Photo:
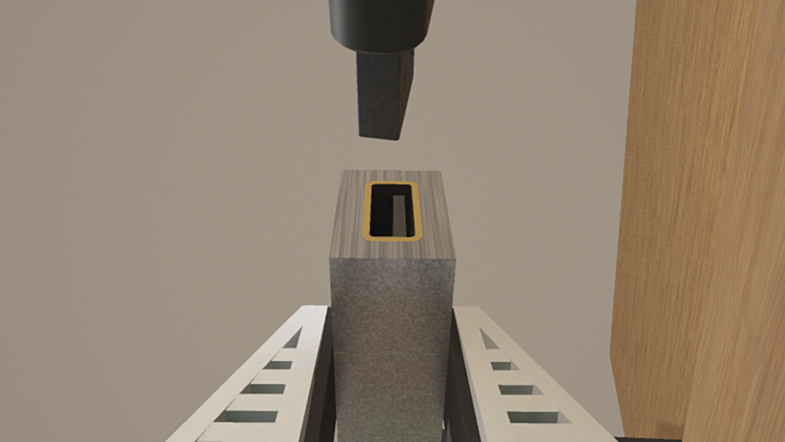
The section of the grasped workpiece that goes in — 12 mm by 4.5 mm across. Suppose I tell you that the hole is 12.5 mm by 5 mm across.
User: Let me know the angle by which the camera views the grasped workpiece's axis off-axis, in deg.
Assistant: 52.4
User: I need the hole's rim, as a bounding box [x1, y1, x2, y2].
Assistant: [369, 184, 415, 237]
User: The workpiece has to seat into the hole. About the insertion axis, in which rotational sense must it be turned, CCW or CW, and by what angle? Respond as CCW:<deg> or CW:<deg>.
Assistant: CCW:9.2
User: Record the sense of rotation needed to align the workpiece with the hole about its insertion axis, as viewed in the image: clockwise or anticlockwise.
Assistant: anticlockwise
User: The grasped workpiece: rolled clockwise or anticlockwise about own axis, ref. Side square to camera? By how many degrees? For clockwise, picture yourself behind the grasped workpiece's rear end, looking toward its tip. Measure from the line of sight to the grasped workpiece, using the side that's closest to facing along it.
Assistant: 9.1° clockwise
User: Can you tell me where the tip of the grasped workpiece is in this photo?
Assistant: [387, 106]
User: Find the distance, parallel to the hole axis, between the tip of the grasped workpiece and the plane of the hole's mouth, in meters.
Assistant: 0.011 m
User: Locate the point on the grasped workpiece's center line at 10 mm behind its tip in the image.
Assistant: [387, 26]
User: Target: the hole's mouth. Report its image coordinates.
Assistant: [391, 208]
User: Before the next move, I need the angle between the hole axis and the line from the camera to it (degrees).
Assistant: 60.5
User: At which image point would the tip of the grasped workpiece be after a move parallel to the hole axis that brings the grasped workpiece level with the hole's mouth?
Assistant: [386, 191]
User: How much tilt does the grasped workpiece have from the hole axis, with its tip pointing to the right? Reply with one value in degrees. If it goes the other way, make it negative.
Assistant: 0.1
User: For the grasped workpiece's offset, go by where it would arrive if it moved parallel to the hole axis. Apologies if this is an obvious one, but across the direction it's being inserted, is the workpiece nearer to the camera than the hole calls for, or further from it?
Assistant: further
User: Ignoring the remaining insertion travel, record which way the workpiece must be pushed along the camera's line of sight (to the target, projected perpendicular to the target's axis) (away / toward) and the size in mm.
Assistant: Toward, 4 mm
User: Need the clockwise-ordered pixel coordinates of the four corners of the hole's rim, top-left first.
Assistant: [371, 184], [411, 184], [415, 237], [369, 237]
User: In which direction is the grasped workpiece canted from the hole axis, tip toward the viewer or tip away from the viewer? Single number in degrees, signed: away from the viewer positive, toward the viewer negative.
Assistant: 17.6
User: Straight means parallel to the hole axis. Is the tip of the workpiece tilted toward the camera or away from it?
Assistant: away
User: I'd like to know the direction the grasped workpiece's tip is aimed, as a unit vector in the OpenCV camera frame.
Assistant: [-0.01, 0.67, 0.75]
